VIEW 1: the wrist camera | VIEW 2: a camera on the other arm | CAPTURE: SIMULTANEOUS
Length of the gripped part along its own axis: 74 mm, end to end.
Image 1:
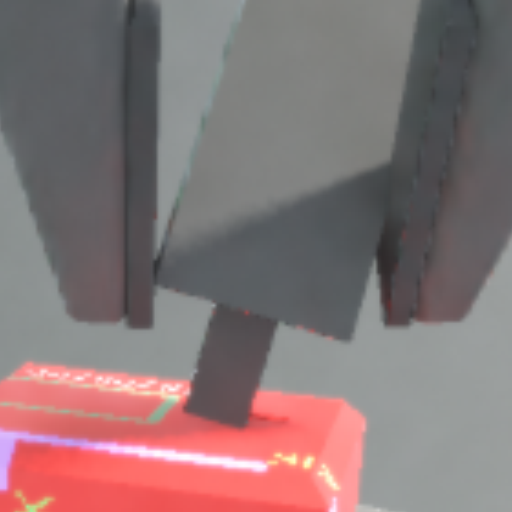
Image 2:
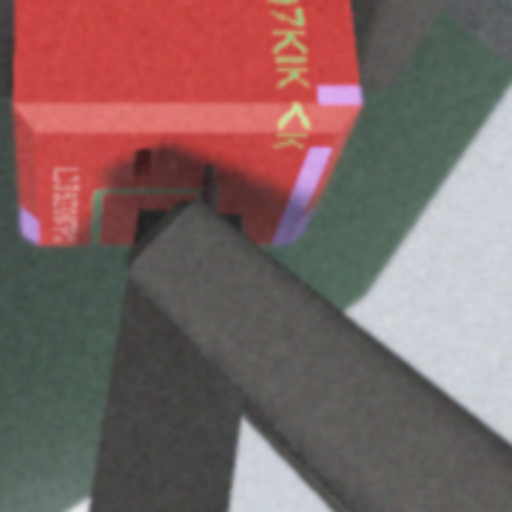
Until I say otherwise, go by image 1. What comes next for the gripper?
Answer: Tilt the gripped part's back end 11.7° left and 9.9° to the near side, pivoting on its tip. Twist it 12.4° clockwise, as seen from its back end. Shift the gripped part 2.6 mm right and 5.8 mm to the far side. Then slide it straight in.
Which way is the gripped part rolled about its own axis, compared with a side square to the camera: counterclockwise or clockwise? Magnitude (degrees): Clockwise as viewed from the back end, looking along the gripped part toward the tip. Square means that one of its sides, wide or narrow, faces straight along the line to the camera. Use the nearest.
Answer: 6.0° counterclockwise
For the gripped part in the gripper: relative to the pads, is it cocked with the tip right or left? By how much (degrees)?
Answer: 16.8° left
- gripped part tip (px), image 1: (213,421)
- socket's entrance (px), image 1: (249,415)
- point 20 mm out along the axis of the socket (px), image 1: (273,150)
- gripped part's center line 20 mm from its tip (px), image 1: (294,154)
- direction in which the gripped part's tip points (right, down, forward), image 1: [-0.29, 0.96, 0.02]
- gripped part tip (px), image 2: (212,178)
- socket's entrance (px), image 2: (142,162)
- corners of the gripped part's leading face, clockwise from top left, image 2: (205,162), (214,162), (219,194), (211,193)
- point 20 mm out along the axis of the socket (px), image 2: (150,395)
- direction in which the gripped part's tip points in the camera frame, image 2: [0.19, -0.78, 0.60]
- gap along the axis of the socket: 0.7 mm
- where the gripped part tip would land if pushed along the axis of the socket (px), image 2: (212,171)
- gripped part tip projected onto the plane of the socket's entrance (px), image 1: (213,430)
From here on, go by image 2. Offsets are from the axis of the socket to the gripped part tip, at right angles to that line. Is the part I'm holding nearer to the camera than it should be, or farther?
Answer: It's farther than it should be.
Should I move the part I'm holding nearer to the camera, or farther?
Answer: I should move it nearer.
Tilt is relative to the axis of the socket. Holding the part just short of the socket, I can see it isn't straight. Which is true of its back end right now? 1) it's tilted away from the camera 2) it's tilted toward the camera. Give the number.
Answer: 2
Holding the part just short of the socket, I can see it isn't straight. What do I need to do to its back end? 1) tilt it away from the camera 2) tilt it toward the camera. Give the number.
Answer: 1
